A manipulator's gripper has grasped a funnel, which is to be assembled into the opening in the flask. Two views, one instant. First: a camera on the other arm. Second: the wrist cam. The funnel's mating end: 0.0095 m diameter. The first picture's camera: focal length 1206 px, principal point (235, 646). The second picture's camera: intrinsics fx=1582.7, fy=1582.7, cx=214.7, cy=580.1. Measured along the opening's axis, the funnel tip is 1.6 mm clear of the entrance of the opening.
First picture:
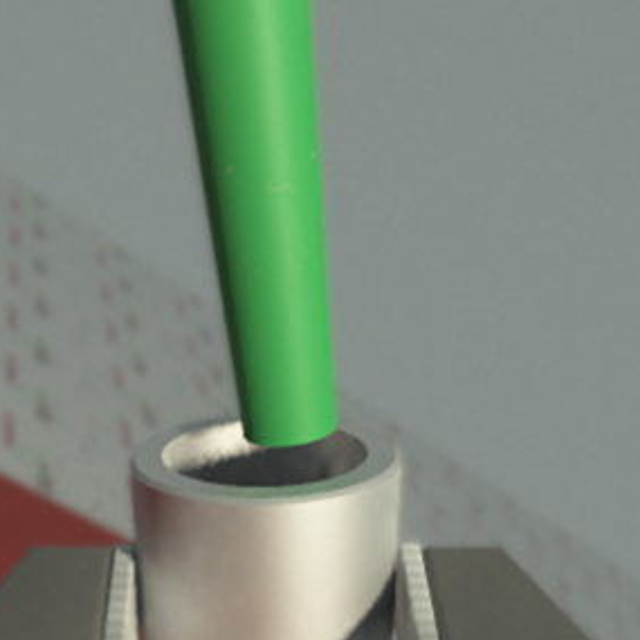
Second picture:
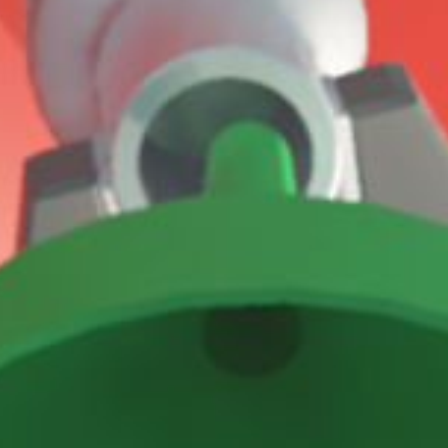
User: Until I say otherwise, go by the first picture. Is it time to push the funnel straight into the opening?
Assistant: No. Swing the funnel's rear end 6 degrees right, pivoting on its tip. Then slide it straight in.
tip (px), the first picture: (289, 430)
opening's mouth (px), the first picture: (264, 451)
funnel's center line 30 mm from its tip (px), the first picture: (242, 15)
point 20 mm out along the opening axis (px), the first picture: (261, 190)
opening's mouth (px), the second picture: (226, 165)
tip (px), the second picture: (248, 162)
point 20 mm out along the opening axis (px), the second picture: (250, 260)
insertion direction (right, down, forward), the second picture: [-0.10, -0.61, 0.79]
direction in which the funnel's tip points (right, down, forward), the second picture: [0.01, -0.63, 0.78]
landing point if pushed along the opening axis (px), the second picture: (246, 155)
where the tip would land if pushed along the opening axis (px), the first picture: (289, 449)

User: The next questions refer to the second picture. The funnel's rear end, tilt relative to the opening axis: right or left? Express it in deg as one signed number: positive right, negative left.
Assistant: -6

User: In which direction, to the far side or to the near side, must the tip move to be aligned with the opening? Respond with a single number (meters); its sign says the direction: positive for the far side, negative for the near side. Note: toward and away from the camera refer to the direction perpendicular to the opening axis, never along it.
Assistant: 0.0004
